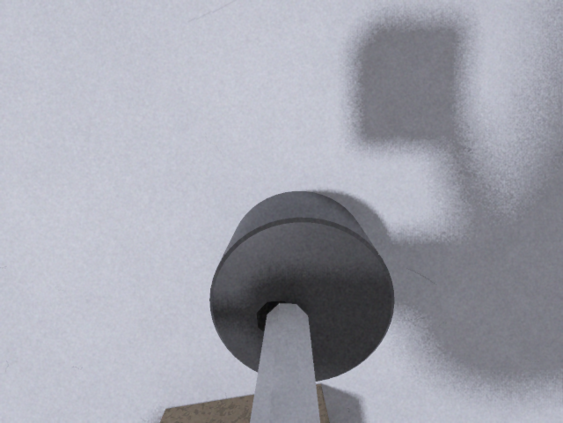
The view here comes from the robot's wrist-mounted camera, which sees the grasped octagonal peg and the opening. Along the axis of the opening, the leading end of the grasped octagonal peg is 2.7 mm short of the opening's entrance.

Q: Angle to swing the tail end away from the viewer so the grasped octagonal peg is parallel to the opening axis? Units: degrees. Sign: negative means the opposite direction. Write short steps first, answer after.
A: Leading end at (287, 322)
30 mm back along its center line: (286, 372)
If it were straight, that would be at (286, 384)
The difference has a component of 11.9 px toward the viewer
At about 3.07 px/mm, that's 11.9 / 3.07 = 3.9 mm
Its tail end leans asin(3.9 / 30) = 7° that way, so its leading end points away from the viewer
Final answer: +7
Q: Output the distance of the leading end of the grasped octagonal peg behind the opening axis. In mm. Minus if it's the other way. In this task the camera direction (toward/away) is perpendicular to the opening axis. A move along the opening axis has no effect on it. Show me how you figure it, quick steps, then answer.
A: Leading end at (287, 322), opening at (277, 319)
Gap along the axis ≈ 2.7 mm
Pushed straight in, it lands at (287, 318)
Its miss has a component of 1.5 px toward the viewer
Scale that way ≈ 2.42 px/mm
Offset = 1.5 / 2.42 = 0.6 mm
Final answer: -0.6
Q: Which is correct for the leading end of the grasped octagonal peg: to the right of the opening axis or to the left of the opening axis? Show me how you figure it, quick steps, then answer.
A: Leading end at (287, 322), opening at (277, 319)
Gap along the axis ≈ 2.7 mm
Pushed straight in, it lands at (287, 318)
Its miss has a component of 10.3 px to the right
Scale that way ≈ 2.74 px/mm
Offset = 10.3 / 2.74 = 3.8 mm
Final answer: right
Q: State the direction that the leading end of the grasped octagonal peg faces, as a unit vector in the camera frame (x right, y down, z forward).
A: [0.03, -0.15, 0.99]
